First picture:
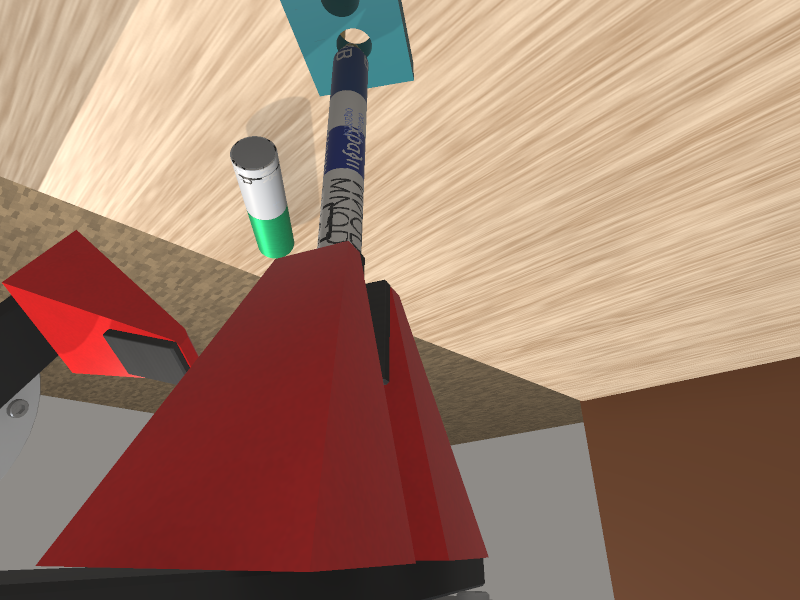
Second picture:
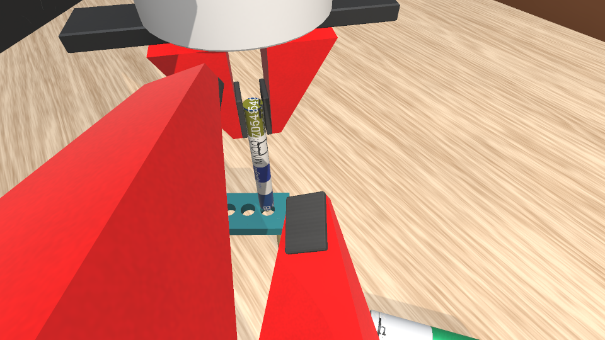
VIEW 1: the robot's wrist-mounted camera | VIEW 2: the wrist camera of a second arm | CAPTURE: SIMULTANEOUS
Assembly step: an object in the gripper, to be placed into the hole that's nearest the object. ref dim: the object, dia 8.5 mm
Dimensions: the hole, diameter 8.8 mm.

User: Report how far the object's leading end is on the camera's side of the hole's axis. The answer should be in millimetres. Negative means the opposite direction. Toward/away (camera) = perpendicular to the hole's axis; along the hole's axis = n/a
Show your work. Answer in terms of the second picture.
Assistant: The second picture: tip at (267, 209), hole at (267, 209)
The first picture: tip at (351, 49), hole at (354, 45)
Let g be the gap along the axis, d the offset away from the second picture's camera, and s the offset to the right in the second picture
s ≈ 0.0 mm
In the second picture it looks 0.2 mm out along the axis: 0.58 g + 0.81 d = 0.2
In the first picture it looks 1.0 mm out along the axis: 0.58 g - 0.4 d + 0.71 s = 1.0
Solving: g = 1.3 mm, d = -0.7 mm
Answer: +0.7
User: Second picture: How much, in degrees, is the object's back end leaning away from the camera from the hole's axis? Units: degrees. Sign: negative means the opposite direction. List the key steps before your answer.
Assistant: Tip at (267, 209)
50 mm back along its center line: (259, 149)
If it were straight, that would be at (259, 149)
The difference has a component of 0.0 px further from the camera
At about 1.45 px/mm, that's 0.0 / 1.45 = 0.0 mm
Its back end leans asin(0.0 / 50) = 0° that way
Answer: 0
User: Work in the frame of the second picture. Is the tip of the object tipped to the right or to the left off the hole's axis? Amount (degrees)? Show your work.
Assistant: Tip at (267, 209)
50 mm back along its center line: (259, 149)
If it were straight, that would be at (259, 149)
The difference has a component of 0.0 px to the right
At about 2.09 px/mm, that's 0.0 / 2.09 = 0.0 mm
Its back end leans asin(0.0 / 50) = 0° that way
Answer: 0°
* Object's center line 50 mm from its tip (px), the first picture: (341, 215)
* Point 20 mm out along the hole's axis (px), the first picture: (350, 103)
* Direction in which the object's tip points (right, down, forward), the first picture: [0.00, -0.89, 0.45]
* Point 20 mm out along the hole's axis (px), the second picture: (264, 188)
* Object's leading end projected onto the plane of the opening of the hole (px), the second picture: (267, 210)
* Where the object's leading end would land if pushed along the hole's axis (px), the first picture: (351, 46)
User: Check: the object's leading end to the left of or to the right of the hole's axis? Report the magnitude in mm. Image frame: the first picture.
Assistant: Left, 0.6 mm
